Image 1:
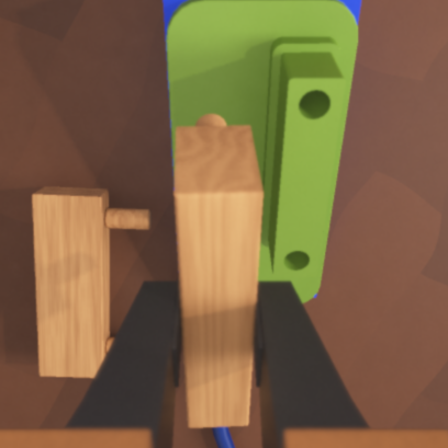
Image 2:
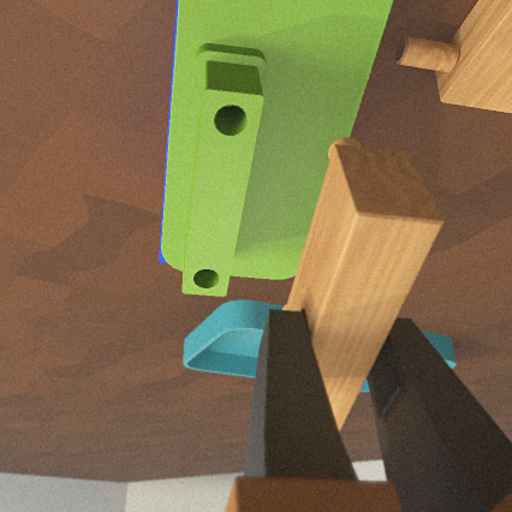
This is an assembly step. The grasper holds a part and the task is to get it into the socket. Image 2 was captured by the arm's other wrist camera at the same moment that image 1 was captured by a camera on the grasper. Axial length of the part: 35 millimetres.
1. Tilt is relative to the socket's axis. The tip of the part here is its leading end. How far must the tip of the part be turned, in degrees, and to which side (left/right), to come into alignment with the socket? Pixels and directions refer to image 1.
2 degrees, right
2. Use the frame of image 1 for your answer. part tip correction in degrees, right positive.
2
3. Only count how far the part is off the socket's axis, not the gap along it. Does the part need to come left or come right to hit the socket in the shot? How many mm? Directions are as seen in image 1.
Right, 22 mm
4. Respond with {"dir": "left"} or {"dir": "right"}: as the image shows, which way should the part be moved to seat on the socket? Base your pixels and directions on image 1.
{"dir": "right"}
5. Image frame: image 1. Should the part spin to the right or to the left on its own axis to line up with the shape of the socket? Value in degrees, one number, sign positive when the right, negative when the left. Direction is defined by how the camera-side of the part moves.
0
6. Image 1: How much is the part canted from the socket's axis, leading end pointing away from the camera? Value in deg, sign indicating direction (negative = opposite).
-1
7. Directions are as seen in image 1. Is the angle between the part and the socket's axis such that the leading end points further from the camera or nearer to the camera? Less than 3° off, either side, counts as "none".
none
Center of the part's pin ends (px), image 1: x=211, y=214
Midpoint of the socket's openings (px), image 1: x=304, y=190
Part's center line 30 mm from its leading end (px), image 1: x=217, y=313
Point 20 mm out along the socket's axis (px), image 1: x=318, y=244
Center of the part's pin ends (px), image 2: x=316, y=239
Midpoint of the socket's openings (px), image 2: x=217, y=209
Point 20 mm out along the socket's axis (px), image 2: x=218, y=265
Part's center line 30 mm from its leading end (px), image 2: x=336, y=337
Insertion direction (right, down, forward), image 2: [-0.01, -0.69, 0.73]
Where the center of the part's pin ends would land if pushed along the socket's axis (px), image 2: x=310, y=216
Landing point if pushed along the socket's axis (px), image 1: x=211, y=192
